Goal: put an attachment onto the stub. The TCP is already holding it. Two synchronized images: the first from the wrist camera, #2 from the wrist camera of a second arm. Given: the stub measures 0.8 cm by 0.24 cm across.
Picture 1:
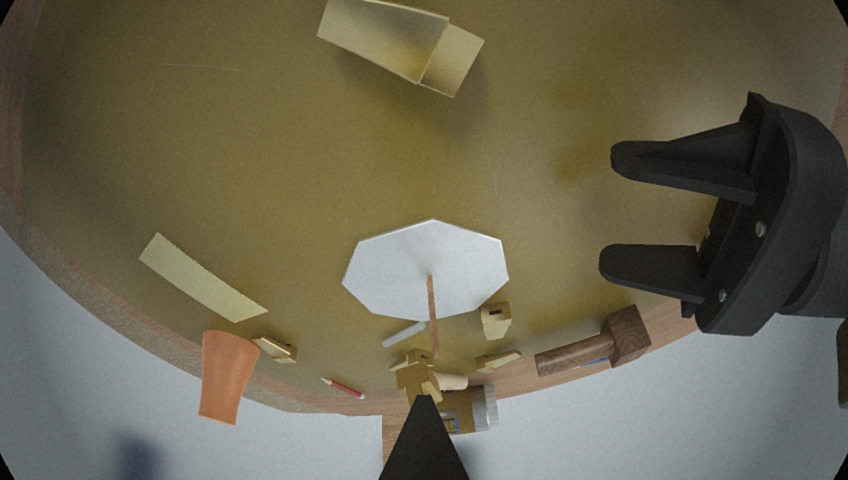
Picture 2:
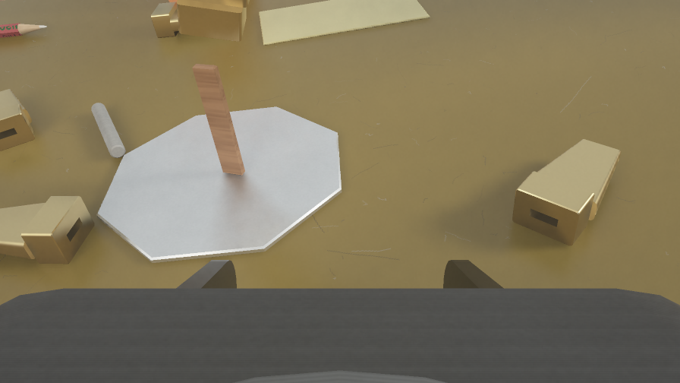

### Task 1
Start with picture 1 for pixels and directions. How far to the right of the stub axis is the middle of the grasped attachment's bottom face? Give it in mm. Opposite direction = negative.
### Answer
-8.7
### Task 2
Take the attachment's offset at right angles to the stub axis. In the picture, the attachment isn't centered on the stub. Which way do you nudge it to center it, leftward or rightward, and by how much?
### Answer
Rightward, 8.7 mm
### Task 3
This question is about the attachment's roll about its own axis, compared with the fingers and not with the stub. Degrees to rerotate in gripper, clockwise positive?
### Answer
+19.0°
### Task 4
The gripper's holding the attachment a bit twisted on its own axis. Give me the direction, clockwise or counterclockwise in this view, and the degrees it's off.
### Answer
Counterclockwise, 19.0°
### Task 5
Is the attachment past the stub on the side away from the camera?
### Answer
No
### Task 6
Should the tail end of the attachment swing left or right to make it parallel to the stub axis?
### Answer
Left
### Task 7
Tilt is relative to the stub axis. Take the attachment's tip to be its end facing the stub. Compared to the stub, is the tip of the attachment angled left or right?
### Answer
Left.
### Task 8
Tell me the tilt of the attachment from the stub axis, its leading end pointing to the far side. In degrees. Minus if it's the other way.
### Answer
17.1
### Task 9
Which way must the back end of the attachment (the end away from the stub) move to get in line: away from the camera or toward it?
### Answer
Away from the camera
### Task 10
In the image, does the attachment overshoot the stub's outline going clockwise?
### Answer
No.
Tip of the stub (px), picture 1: (435, 356)
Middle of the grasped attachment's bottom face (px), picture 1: (417, 376)
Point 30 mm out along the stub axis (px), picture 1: (441, 421)
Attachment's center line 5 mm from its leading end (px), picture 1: (419, 385)
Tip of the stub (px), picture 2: (204, 65)
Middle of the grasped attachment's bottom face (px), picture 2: (213, 25)
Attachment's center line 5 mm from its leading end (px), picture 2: (213, 12)
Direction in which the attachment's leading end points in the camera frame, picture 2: [-0.15, 0.63, 0.76]
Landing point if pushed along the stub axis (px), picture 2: (220, 53)
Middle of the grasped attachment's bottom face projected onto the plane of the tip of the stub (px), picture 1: (416, 356)
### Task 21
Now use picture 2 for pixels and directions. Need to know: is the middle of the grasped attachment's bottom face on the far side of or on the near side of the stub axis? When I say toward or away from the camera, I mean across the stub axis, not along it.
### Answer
Far side
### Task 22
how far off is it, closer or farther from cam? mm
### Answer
farther, 6.5 mm
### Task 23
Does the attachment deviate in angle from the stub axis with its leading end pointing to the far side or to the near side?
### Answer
Far side
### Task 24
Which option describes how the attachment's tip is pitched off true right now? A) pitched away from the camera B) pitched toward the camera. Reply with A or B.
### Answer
A
